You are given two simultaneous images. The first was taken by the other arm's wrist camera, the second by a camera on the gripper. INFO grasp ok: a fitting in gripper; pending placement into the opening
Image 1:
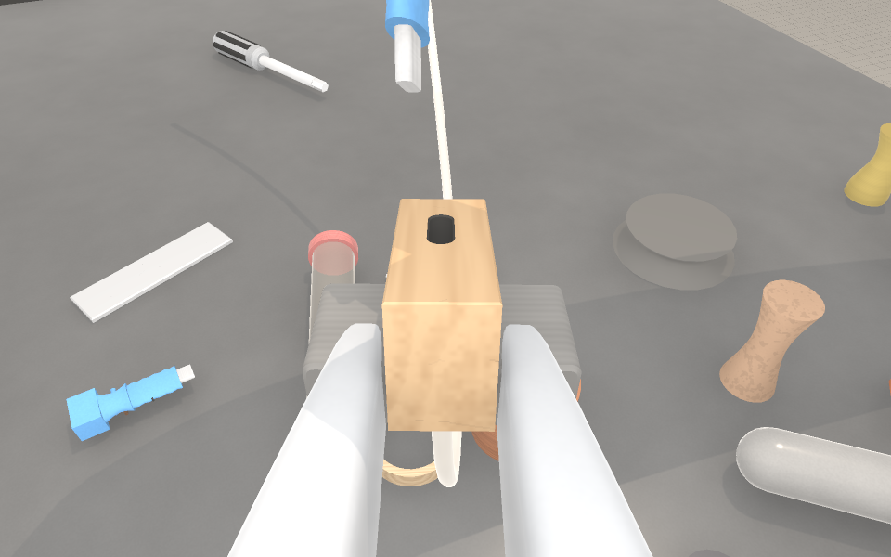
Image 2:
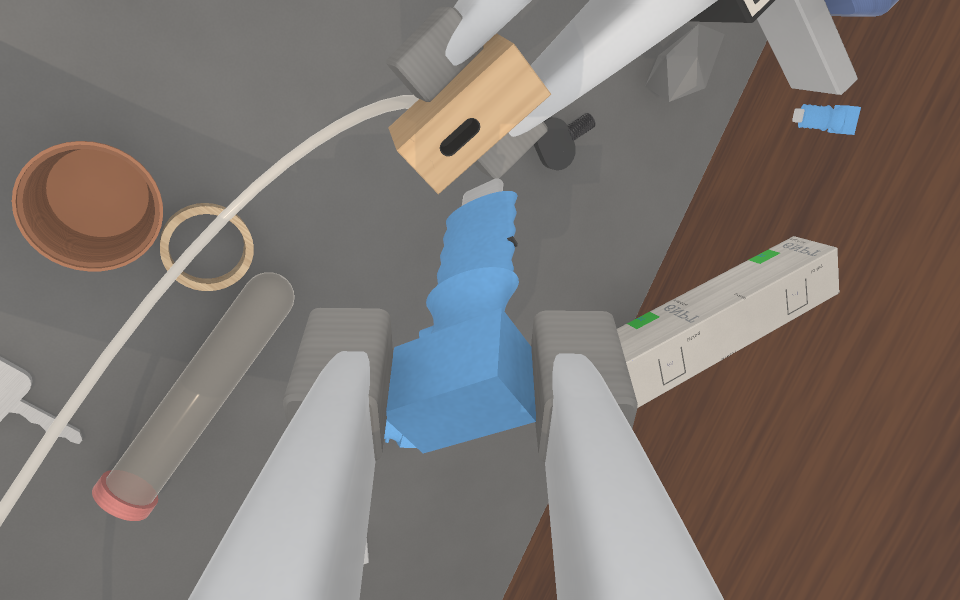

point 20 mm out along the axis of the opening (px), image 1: (441, 52)
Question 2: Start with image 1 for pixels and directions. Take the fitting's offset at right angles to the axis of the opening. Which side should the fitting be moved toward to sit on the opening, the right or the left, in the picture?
right
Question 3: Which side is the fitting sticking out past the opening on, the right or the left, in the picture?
left
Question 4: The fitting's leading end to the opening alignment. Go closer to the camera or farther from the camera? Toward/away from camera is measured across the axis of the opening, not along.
closer
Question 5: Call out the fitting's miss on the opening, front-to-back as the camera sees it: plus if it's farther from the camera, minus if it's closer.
+2.2 mm
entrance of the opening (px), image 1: (440, 228)
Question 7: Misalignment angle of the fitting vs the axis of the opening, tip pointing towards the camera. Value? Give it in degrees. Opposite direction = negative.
21.4
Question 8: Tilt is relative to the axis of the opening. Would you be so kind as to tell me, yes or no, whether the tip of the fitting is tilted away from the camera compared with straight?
No
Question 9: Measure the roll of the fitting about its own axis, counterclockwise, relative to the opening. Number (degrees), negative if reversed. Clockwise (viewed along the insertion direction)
-7.7
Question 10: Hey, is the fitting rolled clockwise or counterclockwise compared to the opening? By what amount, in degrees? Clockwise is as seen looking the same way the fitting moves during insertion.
clockwise, 7.7°
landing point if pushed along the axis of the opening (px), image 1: (411, 221)
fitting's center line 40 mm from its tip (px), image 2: (461, 380)
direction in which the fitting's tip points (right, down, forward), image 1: [0.01, 0.99, 0.12]
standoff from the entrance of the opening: 16.1 mm
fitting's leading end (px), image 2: (483, 189)
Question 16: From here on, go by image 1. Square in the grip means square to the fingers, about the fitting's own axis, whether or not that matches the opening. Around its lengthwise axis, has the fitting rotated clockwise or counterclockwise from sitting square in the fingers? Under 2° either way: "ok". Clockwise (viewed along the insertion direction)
counterclockwise
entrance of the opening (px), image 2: (460, 137)
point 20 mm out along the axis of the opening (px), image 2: (484, 173)
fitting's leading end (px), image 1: (409, 86)
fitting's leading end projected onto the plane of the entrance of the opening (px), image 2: (464, 159)
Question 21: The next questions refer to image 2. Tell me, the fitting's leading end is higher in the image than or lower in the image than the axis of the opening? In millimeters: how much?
lower, 4.1 mm
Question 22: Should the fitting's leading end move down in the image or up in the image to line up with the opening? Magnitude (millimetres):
up, 4.1 mm
